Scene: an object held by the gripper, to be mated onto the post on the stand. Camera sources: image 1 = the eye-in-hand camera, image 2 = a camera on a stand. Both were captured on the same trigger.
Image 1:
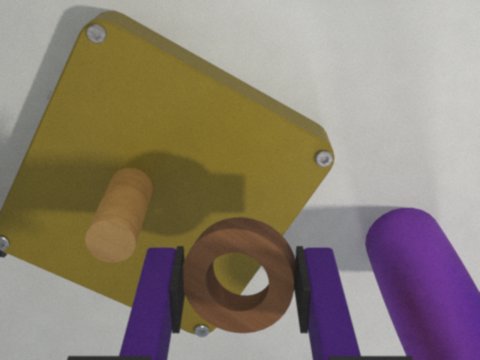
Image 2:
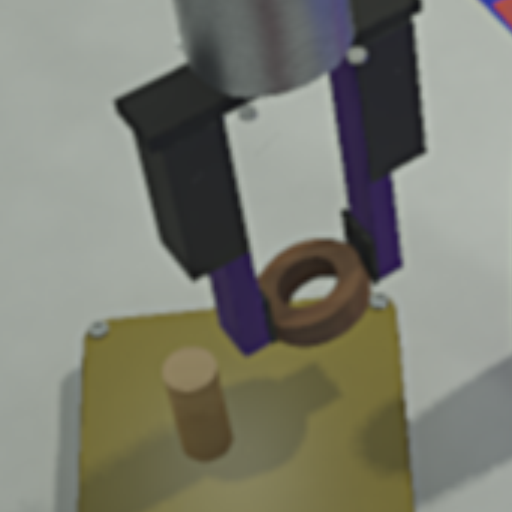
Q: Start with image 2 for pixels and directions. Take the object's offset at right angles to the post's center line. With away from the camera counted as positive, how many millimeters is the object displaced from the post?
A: 10.3 mm

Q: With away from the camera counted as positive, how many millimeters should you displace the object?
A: -10.3 mm

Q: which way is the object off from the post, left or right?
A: right

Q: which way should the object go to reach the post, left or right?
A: left

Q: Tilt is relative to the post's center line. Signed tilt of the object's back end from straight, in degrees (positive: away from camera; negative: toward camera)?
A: +6.1°

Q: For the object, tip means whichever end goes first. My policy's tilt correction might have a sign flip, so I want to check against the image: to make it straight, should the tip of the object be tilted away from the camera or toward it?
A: The tip should be tilted away from the camera.

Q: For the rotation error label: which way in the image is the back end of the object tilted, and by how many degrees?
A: Left, 13.4°
